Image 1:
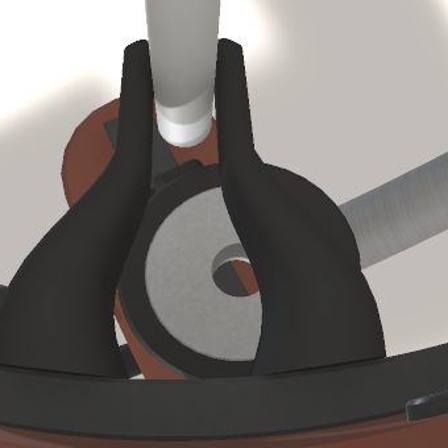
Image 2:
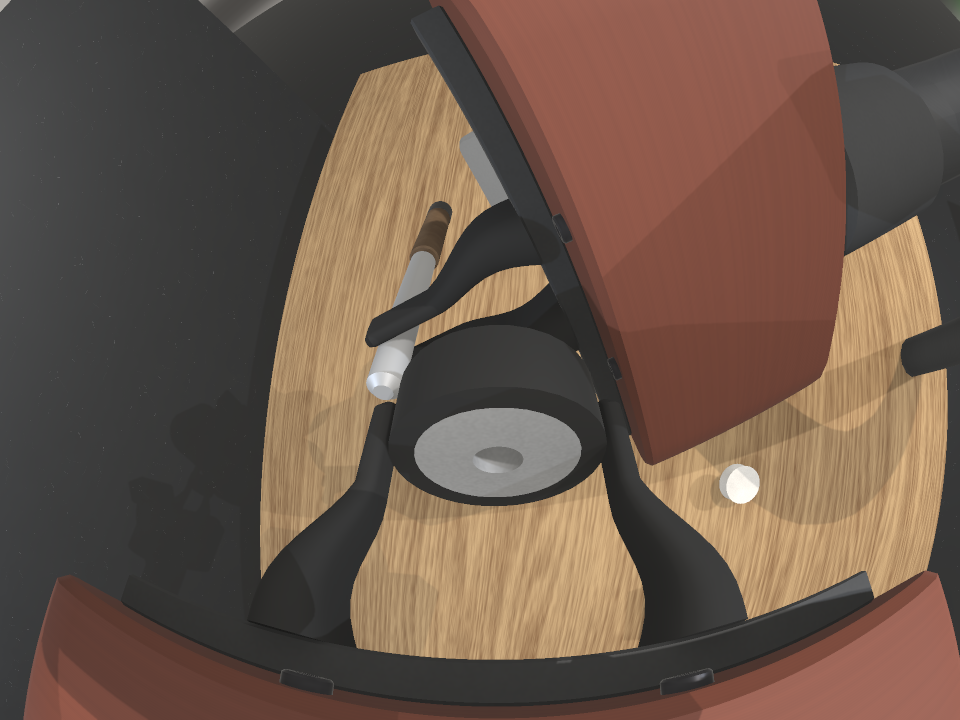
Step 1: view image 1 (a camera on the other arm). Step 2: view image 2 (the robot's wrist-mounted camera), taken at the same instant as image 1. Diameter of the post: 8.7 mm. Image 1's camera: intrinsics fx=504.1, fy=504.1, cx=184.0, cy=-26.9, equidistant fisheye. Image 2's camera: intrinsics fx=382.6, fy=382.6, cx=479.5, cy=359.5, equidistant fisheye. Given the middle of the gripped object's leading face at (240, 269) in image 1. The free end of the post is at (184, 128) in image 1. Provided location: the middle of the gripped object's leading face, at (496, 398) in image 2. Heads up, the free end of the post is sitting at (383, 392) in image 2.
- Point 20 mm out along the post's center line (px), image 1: (185, 171)
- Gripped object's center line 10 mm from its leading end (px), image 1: (237, 279)
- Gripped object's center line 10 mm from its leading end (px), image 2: (497, 439)
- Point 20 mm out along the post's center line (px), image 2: (362, 470)
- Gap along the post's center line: 4.0 mm
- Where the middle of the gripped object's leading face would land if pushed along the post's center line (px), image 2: (496, 384)
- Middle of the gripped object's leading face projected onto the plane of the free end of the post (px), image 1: (243, 265)

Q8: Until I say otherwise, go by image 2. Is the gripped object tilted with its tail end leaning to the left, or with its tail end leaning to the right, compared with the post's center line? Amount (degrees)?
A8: Right, 1 degree

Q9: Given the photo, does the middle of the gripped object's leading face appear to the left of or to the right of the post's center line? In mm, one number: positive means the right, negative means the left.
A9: 23.5

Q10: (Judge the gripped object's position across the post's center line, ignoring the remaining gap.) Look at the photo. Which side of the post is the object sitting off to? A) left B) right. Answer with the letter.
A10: B

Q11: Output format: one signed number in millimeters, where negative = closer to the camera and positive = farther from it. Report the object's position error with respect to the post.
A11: -7.6

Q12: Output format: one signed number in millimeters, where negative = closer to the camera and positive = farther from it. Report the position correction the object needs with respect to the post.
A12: 7.6

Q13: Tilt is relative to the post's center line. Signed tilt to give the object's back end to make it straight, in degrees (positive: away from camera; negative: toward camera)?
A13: -2°

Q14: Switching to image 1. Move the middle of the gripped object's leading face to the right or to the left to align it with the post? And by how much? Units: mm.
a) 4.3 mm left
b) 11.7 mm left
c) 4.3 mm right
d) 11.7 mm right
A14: b
